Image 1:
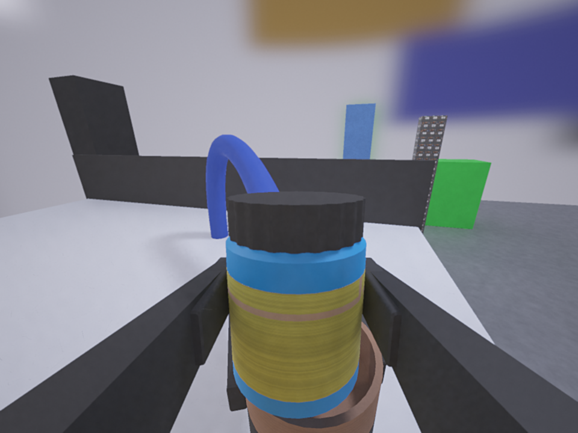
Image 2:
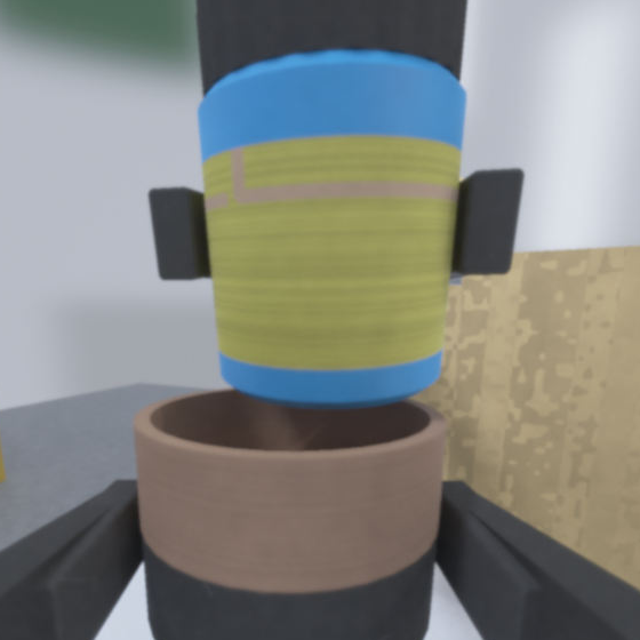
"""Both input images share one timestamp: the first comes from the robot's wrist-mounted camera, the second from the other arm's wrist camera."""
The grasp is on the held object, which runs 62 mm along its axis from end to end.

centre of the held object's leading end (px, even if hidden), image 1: [295, 358]
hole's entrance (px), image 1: [310, 345]
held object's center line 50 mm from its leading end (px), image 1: [295, 231]
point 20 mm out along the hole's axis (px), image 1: [311, 308]
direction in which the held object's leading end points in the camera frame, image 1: [0.00, 0.98, 0.20]
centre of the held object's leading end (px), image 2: [328, 374]
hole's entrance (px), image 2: [290, 409]
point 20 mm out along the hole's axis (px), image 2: [291, 306]
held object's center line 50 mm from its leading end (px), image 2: [328, 103]
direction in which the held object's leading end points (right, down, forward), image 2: [0.03, 0.94, 0.35]
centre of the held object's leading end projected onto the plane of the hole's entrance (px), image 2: [327, 400]
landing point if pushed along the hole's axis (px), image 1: [295, 368]
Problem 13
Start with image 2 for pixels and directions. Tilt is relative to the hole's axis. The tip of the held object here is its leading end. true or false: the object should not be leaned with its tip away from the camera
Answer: true
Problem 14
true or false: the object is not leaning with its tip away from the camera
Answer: false
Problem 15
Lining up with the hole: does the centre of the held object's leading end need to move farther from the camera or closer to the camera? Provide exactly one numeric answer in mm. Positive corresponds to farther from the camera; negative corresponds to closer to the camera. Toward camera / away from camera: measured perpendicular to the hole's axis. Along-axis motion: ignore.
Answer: -10
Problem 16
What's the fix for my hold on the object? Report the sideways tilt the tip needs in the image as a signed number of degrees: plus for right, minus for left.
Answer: -2°
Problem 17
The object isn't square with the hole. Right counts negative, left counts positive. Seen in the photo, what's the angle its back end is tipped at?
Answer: 2°
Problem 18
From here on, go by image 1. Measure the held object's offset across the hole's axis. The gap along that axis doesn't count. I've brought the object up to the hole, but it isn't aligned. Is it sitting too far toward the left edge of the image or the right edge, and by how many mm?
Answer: The left edge, 6 mm
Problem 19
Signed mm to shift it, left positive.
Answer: -6 mm
